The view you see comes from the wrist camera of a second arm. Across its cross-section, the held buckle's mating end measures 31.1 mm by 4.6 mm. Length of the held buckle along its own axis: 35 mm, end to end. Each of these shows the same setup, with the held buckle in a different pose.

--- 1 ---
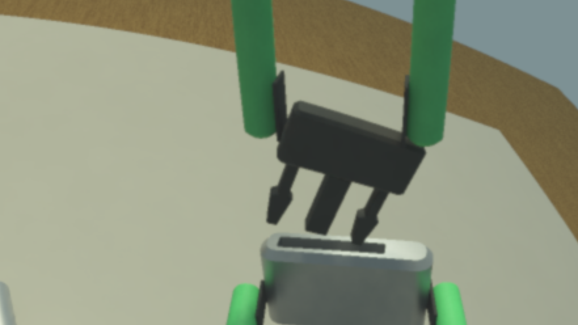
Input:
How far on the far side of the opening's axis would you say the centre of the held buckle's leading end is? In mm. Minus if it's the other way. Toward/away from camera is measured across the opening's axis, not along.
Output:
-1.9
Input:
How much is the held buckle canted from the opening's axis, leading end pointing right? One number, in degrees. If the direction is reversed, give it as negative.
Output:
-22
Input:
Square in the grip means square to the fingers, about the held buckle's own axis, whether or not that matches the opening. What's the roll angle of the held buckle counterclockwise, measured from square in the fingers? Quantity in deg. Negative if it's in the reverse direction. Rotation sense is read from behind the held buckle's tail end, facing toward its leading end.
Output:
+13

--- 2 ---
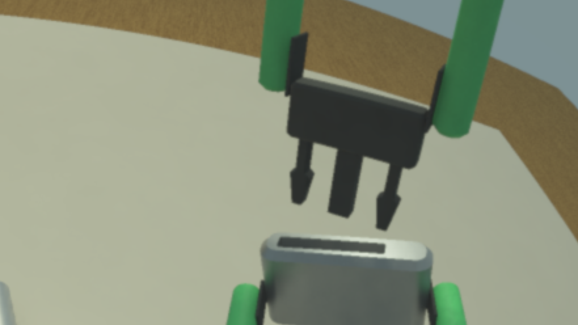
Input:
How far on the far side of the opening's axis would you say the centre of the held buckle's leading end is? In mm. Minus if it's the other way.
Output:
-0.2
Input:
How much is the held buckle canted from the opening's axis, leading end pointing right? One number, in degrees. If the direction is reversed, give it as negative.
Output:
-9
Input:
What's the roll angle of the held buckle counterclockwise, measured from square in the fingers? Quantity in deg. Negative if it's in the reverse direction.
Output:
0

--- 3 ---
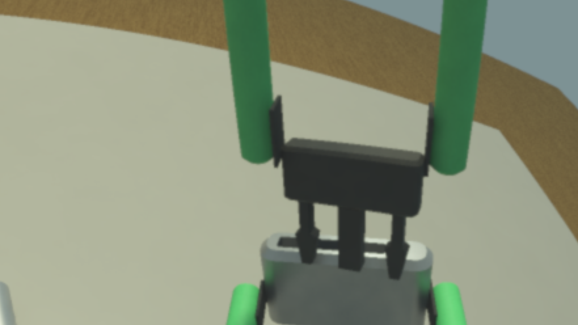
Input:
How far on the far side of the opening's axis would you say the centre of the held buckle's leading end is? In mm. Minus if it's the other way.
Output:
-10.7
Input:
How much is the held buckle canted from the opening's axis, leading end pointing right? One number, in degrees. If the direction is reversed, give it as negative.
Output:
0
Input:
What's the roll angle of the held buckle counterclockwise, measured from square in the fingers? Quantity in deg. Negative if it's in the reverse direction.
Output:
-11

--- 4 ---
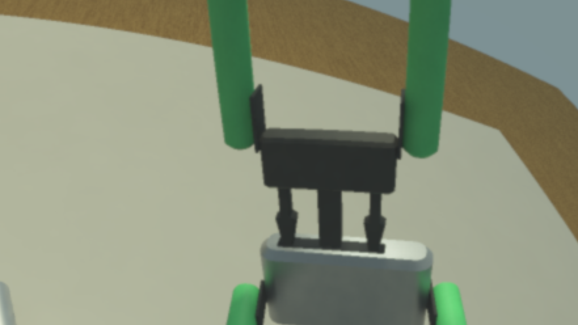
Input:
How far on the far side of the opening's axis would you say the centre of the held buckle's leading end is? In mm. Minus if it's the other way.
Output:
0.0
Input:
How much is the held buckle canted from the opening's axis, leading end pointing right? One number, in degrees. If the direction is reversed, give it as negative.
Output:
0
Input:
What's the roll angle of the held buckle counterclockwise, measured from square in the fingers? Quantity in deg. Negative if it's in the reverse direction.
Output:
0

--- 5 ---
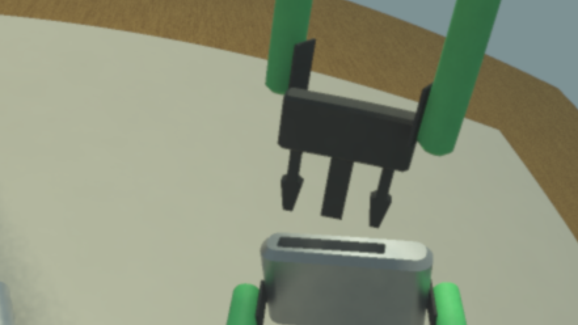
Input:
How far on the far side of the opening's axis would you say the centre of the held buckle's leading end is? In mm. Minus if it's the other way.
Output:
+3.2
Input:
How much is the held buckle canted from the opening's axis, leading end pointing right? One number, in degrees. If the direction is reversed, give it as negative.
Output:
-10
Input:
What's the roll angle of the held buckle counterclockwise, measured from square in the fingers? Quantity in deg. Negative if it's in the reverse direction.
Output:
+23

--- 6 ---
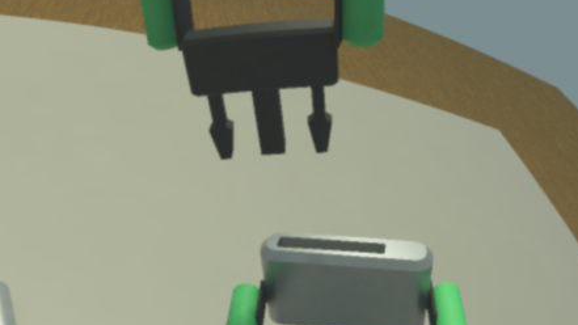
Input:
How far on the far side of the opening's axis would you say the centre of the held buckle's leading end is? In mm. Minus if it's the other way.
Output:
+2.5
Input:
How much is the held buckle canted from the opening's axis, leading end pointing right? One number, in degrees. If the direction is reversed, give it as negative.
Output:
+2
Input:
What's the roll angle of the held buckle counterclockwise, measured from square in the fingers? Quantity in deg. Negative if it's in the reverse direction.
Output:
+9
